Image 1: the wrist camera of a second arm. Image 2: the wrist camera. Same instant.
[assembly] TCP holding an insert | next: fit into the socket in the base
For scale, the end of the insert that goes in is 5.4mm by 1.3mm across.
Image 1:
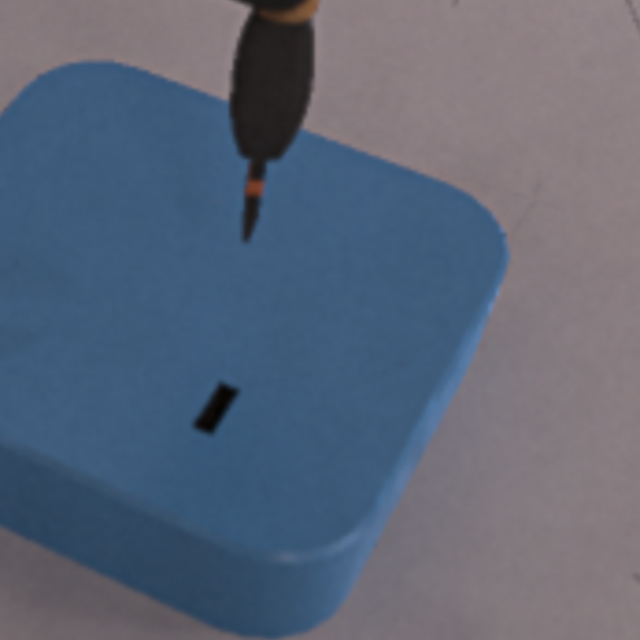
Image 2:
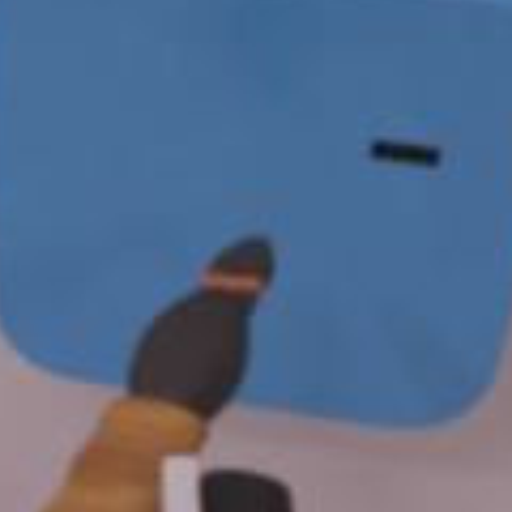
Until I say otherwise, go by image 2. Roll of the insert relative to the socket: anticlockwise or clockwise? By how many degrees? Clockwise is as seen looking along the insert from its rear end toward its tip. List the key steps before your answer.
Across its tip, its midline runs from (248, 238) to (270, 239)
Matched to the socket, that would run from (247, 235) to (270, 243)
So it's rolled about 21° anticlockwise
Final answer: 21° anticlockwise
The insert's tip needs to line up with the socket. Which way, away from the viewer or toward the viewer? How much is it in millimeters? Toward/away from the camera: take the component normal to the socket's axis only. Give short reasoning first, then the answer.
Image 2: tip at (259, 239), socket at (405, 153)
Image 1: tip at (245, 236), socket at (216, 408)
Let g be the gap along the axis, d the offset away from image 2's camera, and s the offset to the right in image 2
s ≈ -11.8 mm
In image 2 it looks 8.0 mm out along the axis: 0.61 g + 0.79 d + 0.06 s = 8.0
In image 1 it looks -0.2 mm across the axis (right is positive): -0.96 d - 0.27 s = -0.2
Solving: g = 9.7 mm, d = 3.5 mm
Final answer: 3.5 mm toward
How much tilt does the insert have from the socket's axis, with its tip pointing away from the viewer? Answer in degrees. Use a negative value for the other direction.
-6
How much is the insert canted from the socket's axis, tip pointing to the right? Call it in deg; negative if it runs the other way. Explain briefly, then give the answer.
Tip at (259, 239)
20 mm back along its center line: (164, 407)
If it were straight, that would be at (230, 408)
The difference has a component of 68.0 px to the left
At about 12.76 px/mm, that's 68.0 / 12.76 = 5.3 mm
Its rear end leans asin(5.3 / 20) = 15° that way, so its tip points to the right
Final answer: 15
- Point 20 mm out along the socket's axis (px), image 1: (245, 252)
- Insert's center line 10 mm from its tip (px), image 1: (262, 132)
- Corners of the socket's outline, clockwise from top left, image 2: (372, 139), (442, 148), (438, 166), (369, 158)
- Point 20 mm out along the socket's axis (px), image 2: (395, 307)
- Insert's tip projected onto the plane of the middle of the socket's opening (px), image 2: (270, 169)
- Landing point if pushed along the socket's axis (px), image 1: (232, 309)
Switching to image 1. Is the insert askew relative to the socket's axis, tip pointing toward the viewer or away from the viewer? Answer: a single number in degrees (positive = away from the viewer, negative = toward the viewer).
-16
